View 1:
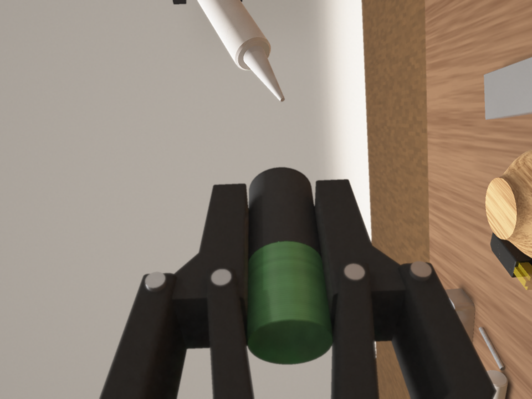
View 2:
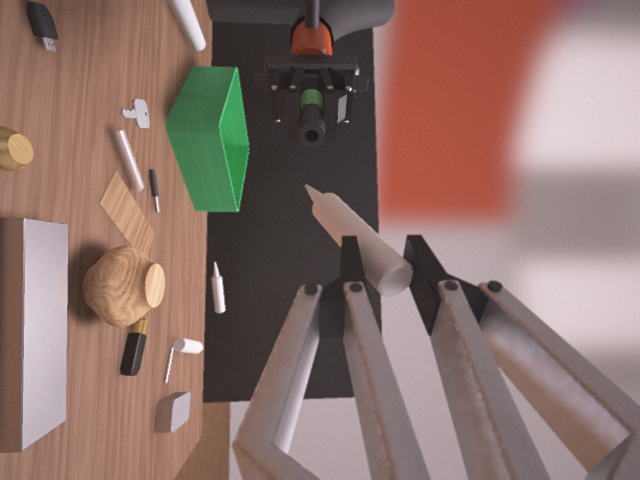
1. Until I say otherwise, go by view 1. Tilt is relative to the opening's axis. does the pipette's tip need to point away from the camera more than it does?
no

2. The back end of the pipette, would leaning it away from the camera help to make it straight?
Yes

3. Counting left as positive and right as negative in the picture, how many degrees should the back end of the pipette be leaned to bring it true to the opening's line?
-21.9°

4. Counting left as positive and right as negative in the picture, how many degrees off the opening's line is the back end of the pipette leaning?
21.9°

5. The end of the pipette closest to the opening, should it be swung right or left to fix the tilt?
It should be swung left.

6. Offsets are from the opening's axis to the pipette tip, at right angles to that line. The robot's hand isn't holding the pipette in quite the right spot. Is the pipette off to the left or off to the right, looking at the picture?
It's off to the right.

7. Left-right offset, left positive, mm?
-3.4 mm
